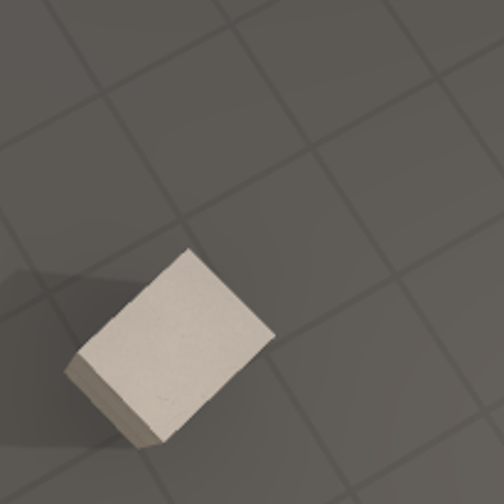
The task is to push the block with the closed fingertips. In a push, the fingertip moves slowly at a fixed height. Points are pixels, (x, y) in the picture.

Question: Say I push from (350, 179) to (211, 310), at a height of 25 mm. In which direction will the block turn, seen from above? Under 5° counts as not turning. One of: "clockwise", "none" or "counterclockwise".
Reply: none
